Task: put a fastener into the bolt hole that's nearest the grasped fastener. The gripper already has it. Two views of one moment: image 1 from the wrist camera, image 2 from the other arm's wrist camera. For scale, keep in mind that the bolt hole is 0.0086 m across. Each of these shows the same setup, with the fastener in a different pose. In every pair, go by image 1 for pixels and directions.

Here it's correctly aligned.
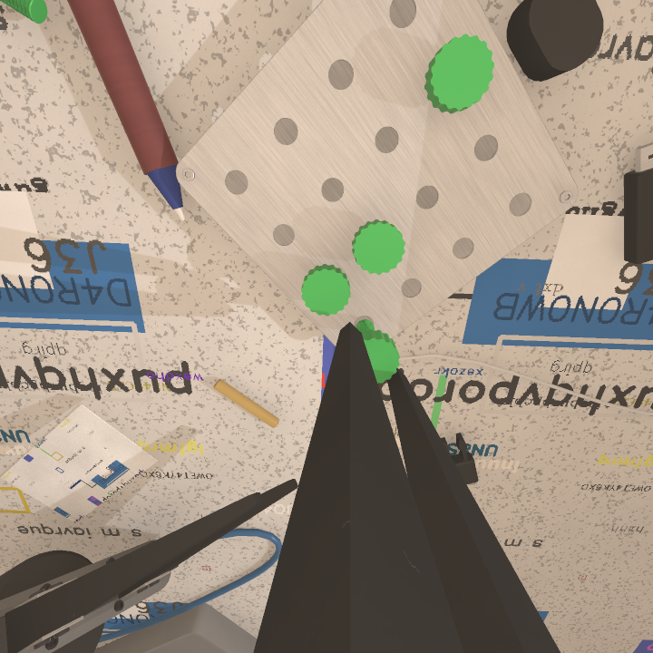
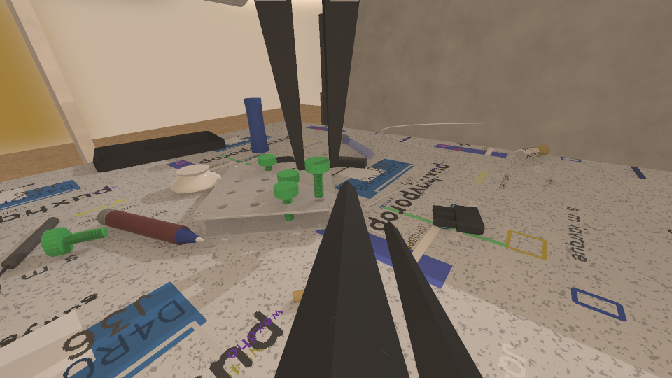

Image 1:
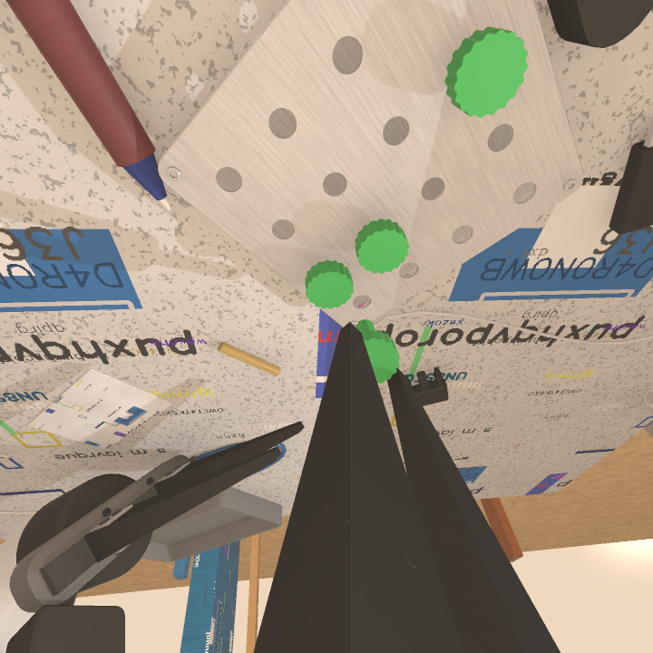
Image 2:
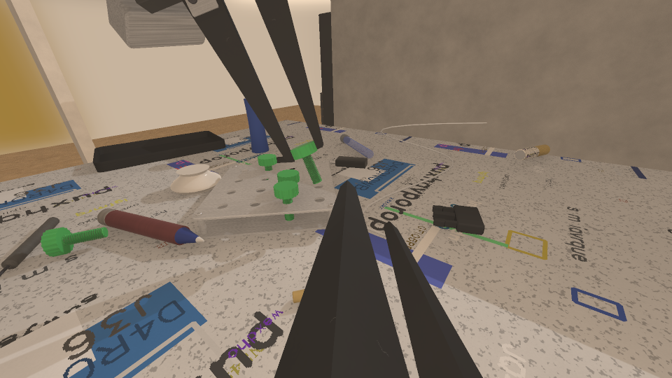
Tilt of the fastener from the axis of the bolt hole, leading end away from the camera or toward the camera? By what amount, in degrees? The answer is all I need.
away, 22°

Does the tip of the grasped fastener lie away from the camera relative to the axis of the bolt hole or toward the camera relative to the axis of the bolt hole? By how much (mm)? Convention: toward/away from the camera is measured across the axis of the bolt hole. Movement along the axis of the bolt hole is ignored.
0.0 mm

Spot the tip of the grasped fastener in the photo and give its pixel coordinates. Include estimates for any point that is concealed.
(364,327)

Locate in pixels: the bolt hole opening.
(361,302)

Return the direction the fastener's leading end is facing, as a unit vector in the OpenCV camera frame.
[0.00, -0.41, 0.91]

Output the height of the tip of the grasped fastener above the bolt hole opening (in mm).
16.3 mm

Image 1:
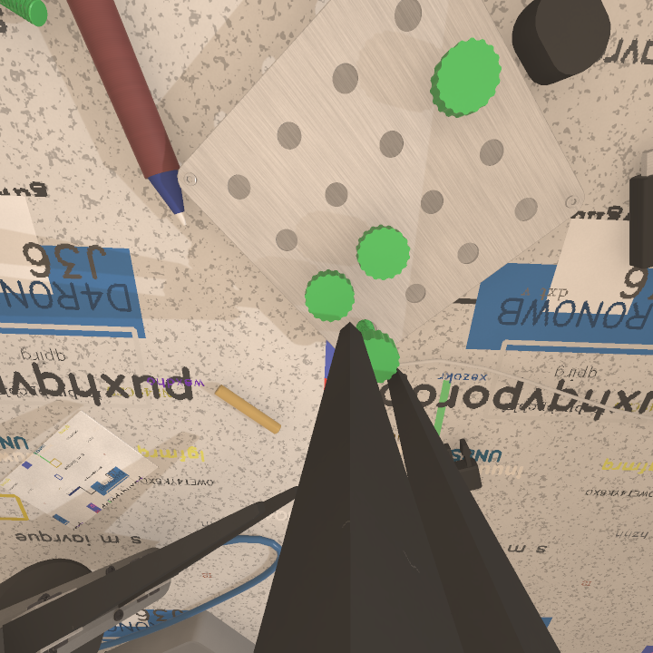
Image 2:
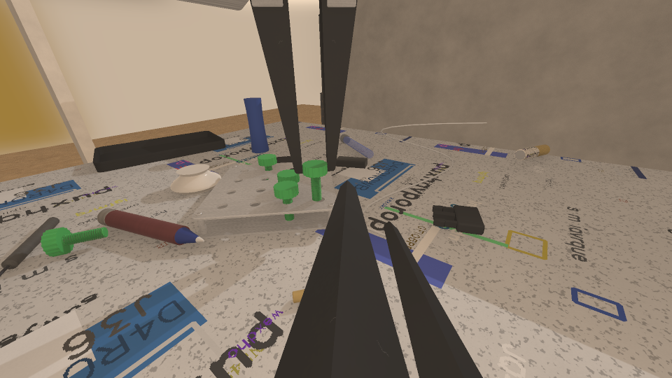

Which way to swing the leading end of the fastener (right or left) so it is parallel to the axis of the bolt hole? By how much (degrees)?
0°

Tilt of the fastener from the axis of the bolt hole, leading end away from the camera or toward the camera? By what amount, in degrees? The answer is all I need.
0°

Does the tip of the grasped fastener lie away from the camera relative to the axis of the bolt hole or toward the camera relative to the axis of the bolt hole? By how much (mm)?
toward, 1.9 mm

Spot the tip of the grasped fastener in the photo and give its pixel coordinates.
(364,327)

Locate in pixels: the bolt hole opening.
(367,330)

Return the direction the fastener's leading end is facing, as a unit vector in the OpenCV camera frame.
[0.00, -0.41, 0.91]

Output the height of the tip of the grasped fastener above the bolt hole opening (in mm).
0.5 mm

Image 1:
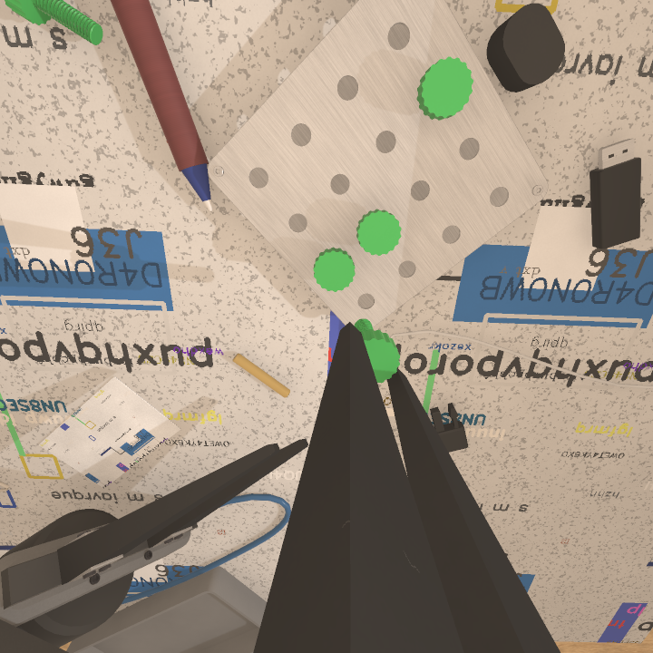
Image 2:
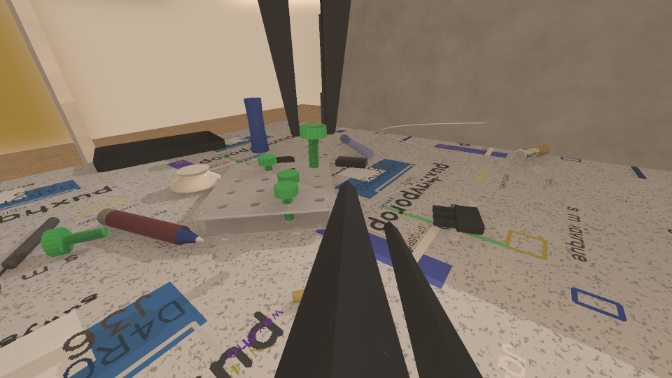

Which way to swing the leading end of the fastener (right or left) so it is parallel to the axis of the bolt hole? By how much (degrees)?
right, 2°

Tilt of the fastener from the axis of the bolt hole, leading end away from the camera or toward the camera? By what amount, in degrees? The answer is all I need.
toward, 1°

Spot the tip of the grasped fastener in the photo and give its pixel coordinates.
(362,326)

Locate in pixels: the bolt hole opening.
(366,301)

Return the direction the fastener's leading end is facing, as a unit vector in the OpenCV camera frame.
[-0.03, -0.42, 0.91]

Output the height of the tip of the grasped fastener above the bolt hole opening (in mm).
30.1 mm
